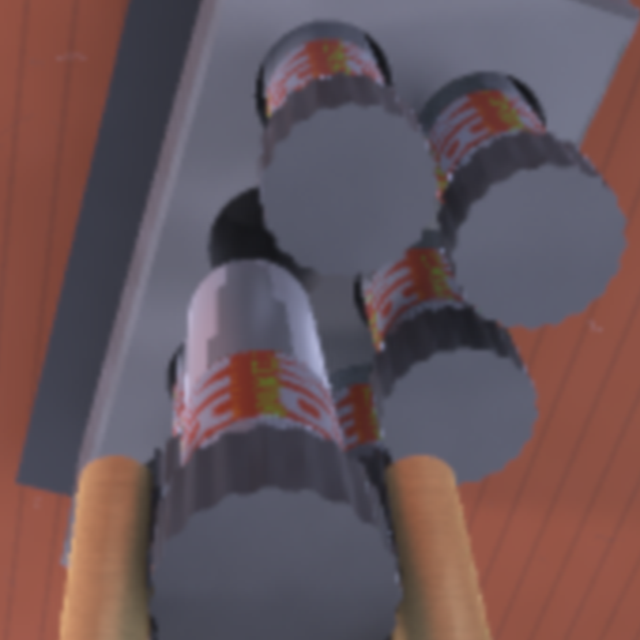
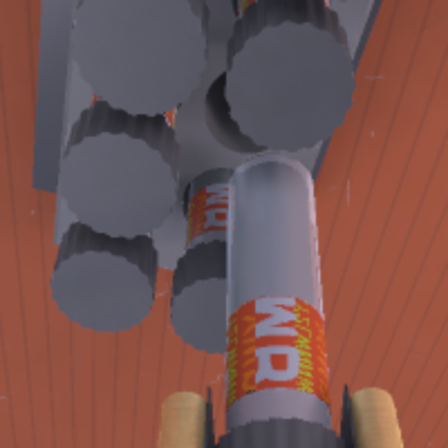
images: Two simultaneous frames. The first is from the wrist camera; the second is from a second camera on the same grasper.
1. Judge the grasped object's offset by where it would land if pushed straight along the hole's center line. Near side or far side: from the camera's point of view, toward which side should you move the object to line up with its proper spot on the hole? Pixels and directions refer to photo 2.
Near side
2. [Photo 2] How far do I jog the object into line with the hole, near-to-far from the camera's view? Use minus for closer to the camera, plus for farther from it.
-1.7 mm
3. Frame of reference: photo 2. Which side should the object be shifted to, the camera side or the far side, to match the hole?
The camera side, 1.7 mm.
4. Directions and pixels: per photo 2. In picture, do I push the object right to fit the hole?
No
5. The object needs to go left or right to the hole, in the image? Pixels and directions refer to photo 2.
Left
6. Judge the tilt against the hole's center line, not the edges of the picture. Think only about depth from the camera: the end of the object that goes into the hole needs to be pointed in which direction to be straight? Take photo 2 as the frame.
Away from the camera
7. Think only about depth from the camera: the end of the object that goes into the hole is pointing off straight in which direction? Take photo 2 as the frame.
Toward the camera
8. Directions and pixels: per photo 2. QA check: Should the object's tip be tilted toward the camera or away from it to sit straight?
The tip should be tilted 7° away from the camera.
